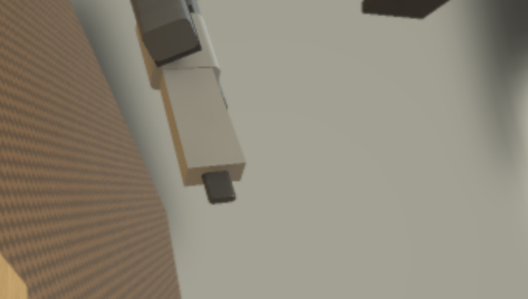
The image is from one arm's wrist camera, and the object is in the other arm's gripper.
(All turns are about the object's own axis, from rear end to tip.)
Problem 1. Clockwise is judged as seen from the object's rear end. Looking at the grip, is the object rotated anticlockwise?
Yes

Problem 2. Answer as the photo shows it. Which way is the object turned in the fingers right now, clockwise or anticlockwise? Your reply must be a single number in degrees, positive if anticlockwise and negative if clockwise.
-26

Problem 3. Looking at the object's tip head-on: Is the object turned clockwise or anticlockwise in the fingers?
Clockwise

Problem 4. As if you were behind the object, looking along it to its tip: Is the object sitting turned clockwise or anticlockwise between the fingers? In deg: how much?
26 degrees anticlockwise
